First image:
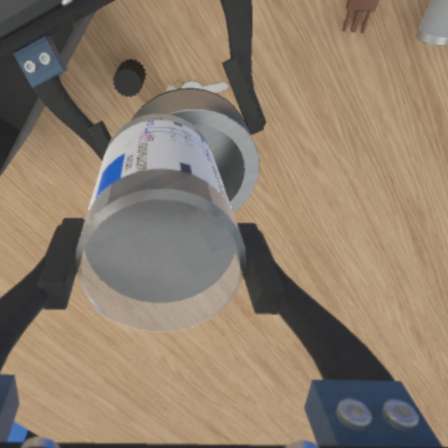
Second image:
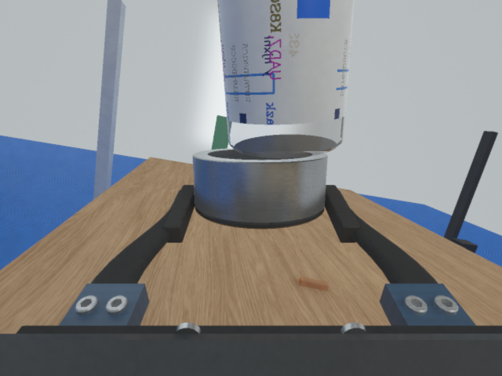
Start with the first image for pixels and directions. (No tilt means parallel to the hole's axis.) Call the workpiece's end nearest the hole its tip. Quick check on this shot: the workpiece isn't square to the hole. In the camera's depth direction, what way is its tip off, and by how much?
Away from the camera, 9°
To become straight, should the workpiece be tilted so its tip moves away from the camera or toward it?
It should be tilted so its tip moves toward the camera.
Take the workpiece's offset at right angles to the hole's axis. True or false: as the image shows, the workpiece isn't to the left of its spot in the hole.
False
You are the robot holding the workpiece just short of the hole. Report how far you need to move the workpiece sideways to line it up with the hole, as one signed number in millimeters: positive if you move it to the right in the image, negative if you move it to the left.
+13.6 mm
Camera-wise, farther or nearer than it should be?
Nearer
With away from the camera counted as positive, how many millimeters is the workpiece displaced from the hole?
-9.5 mm
